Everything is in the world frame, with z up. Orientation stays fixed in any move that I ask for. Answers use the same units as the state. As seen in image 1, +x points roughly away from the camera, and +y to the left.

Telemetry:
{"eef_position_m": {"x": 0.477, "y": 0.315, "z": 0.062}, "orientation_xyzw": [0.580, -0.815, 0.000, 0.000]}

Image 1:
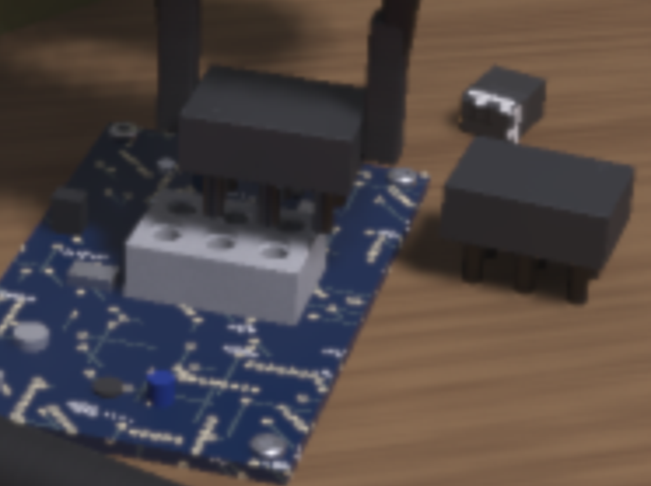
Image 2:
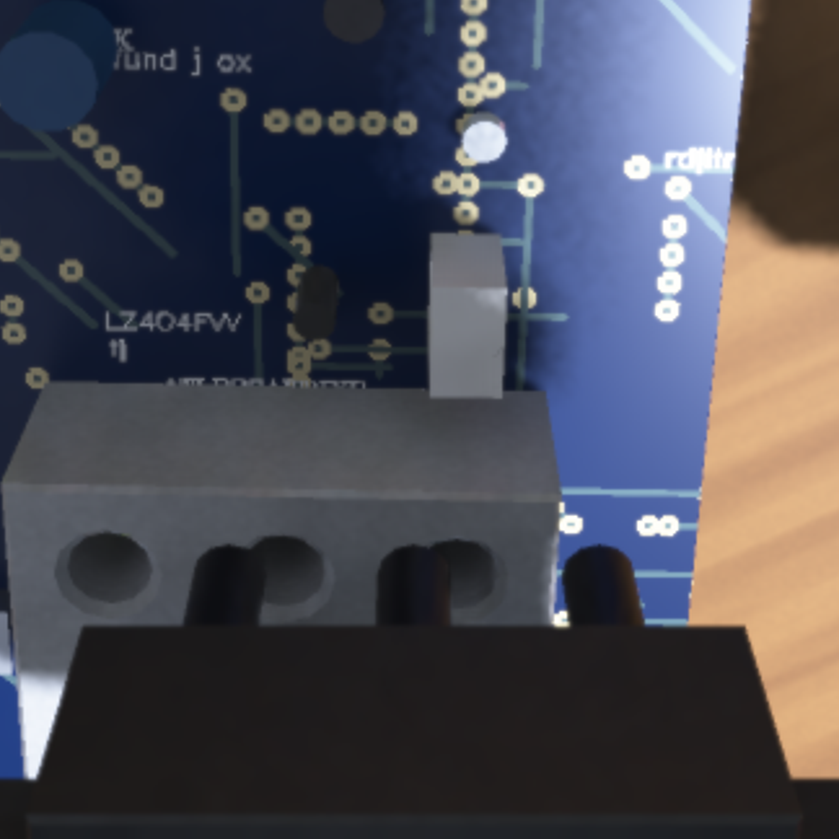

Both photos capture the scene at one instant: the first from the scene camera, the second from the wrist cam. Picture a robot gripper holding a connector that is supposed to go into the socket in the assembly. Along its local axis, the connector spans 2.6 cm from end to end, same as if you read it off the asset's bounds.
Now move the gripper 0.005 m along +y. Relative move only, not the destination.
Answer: {"x": 0.000, "y": 0.005, "z": 0.000}
